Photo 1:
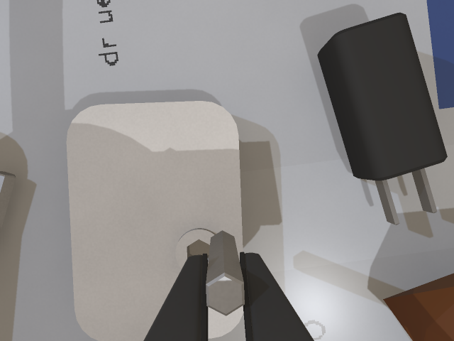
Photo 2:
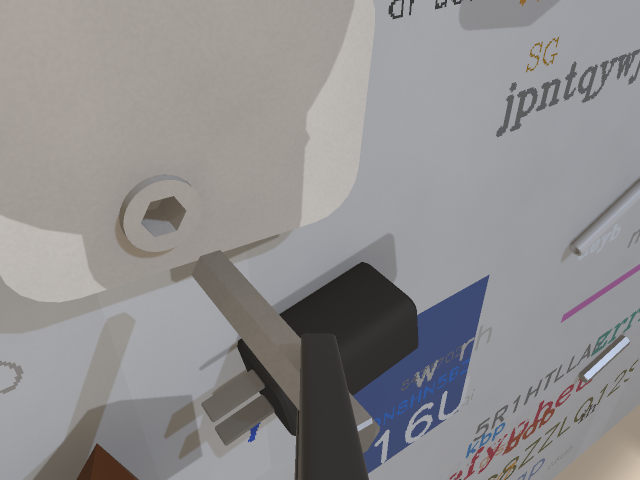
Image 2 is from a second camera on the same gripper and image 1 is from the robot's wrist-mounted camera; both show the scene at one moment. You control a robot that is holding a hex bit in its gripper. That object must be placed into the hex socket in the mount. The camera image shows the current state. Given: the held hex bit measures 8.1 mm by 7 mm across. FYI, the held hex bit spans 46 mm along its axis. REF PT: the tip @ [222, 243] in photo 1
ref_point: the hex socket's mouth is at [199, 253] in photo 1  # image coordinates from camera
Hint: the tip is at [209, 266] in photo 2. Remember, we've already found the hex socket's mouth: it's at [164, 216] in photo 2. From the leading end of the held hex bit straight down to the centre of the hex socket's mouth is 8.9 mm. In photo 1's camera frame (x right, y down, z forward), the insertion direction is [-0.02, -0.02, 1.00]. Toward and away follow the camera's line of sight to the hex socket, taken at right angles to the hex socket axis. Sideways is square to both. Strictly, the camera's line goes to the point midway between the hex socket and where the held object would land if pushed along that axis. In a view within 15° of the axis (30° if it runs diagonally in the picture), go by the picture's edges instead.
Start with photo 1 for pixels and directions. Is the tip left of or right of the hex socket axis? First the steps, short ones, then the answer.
Tip at [222, 243], hex socket at [199, 253]
Gap along the axis ≈ 8.9 mm
Pushed straight in, it lands at [222, 237]
Its miss has a component of 23.3 px right
Scale that way ≈ 3.13 px/mm
Offset = 23.3 / 3.13 = 7.4 mm
Answer: right
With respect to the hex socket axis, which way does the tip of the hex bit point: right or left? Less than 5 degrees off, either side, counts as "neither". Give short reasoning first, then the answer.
Tip at [222, 243]
30 mm back along its center line: [224, 271]
If it were straight, that would be at [223, 271]
The difference has a component of 0.3 px right
At about 4.5 px/mm, that's 0.3 / 4.5 = 0.1 mm
Its rear end leans asin(0.1 / 30) = 0° that way
Answer: neither
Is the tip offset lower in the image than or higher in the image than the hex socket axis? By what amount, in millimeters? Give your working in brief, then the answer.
Tip at [222, 243], hex socket at [199, 253]
Gap along the axis ≈ 8.9 mm
Pushed straight in, it lands at [222, 237]
Its miss has a component of 15.4 px up in the image
Scale that way ≈ 3.12 px/mm
Offset = 15.4 / 3.12 = 4.9 mm
Answer: higher, 4.9 mm
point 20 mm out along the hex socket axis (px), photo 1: [195, 270]
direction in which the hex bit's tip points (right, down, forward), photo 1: [-0.02, -0.02, 1.00]
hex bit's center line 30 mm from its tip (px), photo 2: [296, 368]
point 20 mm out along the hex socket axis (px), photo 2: [211, 273]
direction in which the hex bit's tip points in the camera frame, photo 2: [-0.57, -0.49, 0.65]
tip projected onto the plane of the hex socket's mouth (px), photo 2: [189, 243]
